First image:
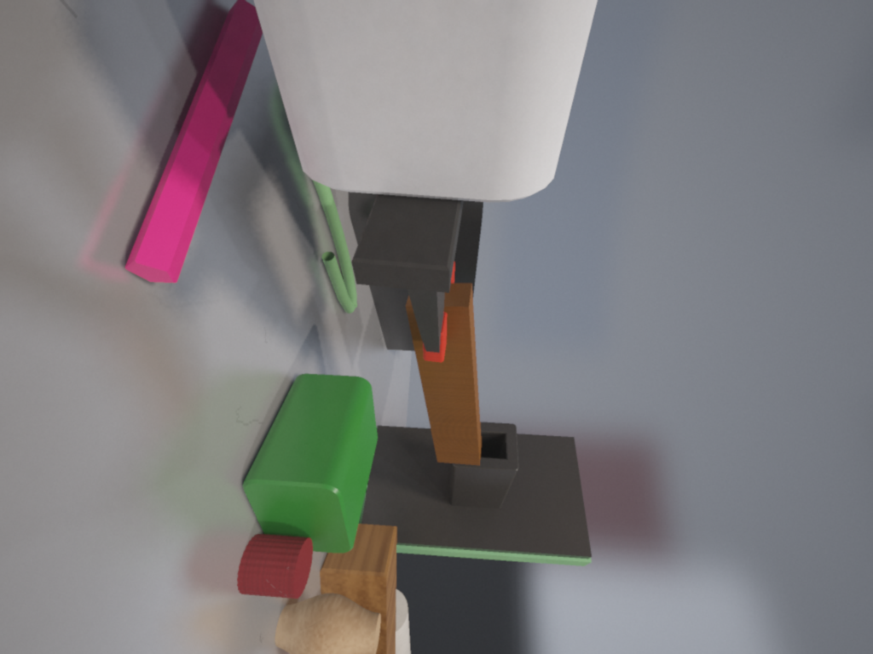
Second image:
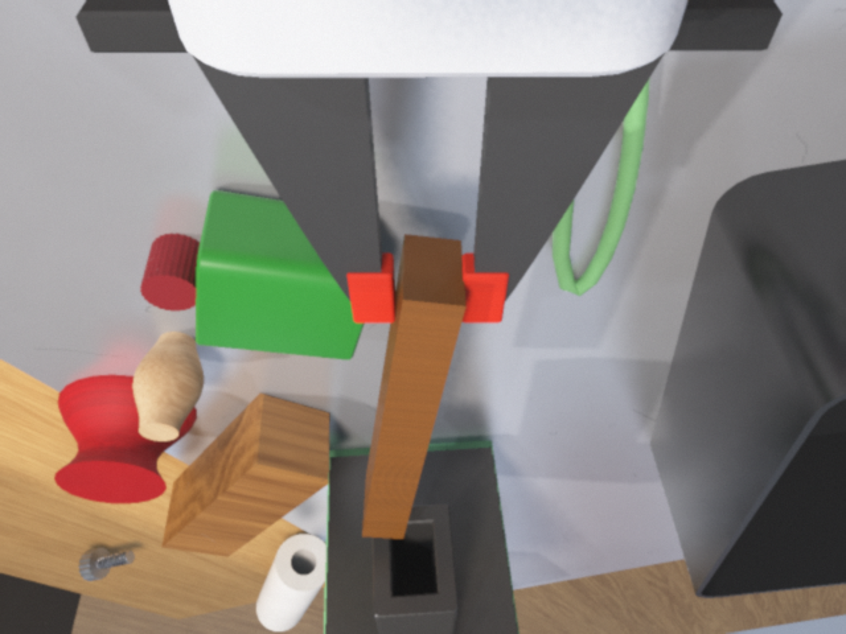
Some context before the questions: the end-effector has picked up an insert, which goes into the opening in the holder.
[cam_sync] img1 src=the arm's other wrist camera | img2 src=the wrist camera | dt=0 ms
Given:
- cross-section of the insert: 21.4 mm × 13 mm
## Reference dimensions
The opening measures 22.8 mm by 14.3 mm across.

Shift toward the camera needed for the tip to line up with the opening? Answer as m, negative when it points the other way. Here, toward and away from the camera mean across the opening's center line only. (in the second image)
0.0145

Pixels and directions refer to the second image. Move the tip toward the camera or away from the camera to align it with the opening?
Toward

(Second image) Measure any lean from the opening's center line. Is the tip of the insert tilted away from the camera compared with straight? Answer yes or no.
no

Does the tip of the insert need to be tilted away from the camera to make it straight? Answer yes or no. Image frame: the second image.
yes

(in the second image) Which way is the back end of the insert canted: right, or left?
It's canted right.

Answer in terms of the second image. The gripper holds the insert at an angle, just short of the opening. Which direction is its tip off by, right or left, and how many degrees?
Left, 9 degrees

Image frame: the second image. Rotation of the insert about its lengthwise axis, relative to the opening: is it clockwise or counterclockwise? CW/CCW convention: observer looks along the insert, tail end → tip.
Clockwise
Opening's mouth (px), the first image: (485, 444)
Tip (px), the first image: (459, 452)
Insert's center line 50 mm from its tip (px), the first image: (452, 391)
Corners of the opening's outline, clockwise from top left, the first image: (464, 430), (505, 433), (507, 458), (464, 455)
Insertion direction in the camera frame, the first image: [0.01, 0.61, 0.79]
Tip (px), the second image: (383, 506)
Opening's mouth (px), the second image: (413, 557)
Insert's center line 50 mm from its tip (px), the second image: (402, 416)
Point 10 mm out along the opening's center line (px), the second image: (412, 546)
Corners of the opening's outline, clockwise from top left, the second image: (389, 524), (432, 521), (437, 592), (392, 595)
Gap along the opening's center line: 0.0088 m
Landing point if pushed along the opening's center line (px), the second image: (385, 516)
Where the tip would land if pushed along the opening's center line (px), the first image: (459, 458)

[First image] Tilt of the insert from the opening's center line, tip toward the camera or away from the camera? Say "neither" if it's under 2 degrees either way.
Toward

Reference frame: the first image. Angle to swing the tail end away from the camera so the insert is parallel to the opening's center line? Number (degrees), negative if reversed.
-8

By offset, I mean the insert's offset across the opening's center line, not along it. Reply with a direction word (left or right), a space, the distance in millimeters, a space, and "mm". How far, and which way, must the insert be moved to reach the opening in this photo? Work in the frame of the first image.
right 12.6 mm

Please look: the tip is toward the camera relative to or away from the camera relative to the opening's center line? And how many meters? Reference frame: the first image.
Toward, 0.0106 m

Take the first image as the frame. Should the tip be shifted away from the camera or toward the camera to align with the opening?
Away
